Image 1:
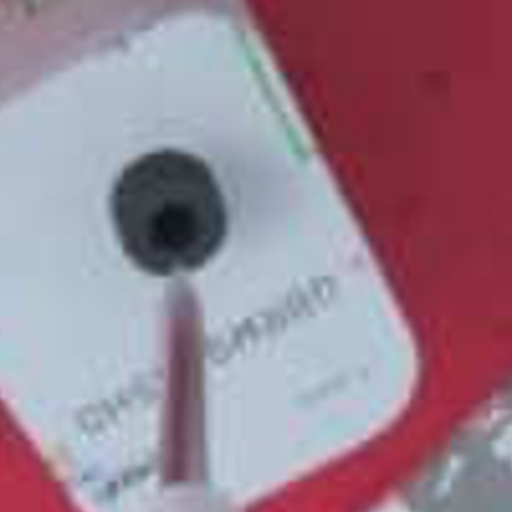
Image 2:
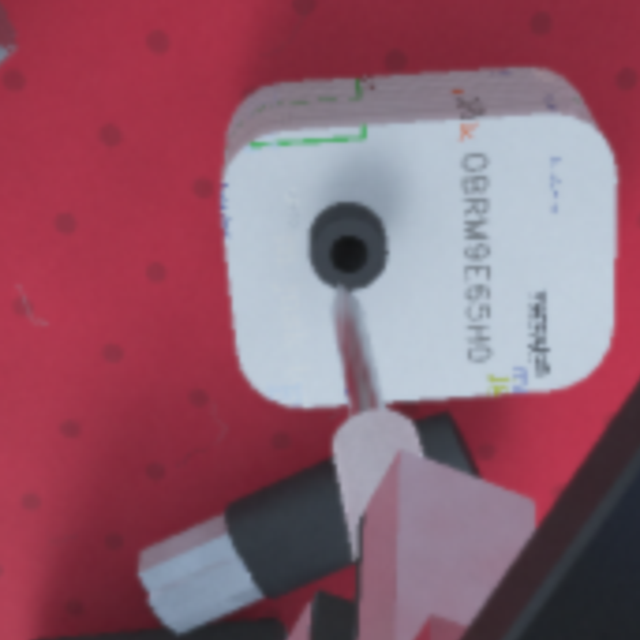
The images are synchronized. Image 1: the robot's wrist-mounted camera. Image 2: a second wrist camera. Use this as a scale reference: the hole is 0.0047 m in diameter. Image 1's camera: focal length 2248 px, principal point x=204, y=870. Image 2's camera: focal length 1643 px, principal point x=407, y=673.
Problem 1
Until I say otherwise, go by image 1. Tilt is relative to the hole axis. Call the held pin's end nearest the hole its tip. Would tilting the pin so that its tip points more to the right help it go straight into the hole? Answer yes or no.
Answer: no

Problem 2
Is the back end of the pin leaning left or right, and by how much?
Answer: Left, 12°

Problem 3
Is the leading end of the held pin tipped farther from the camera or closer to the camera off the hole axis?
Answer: closer

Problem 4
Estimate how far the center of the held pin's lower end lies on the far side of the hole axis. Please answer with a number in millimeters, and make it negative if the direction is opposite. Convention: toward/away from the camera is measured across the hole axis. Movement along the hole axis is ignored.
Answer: -1

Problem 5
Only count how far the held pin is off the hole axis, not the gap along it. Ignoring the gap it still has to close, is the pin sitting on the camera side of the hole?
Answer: Yes
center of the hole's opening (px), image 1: x=174, y=229
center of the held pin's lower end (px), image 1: x=179, y=266
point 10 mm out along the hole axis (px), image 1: x=197, y=289
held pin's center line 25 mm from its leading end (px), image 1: x=184, y=485
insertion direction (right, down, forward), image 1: [-0.19, -0.69, 0.70]
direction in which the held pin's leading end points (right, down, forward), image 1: [-0.02, -0.81, 0.58]
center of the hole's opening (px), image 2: x=348, y=254
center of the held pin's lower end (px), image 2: x=340, y=282
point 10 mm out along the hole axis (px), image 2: x=351, y=285
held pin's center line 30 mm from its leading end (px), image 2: x=376, y=448
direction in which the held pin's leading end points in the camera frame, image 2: [-0.15, -0.72, 0.67]
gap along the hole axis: 8 mm
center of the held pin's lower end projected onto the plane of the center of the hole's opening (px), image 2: x=338, y=259
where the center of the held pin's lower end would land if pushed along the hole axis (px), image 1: x=162, y=220

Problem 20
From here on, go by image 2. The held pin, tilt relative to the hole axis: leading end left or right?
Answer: left
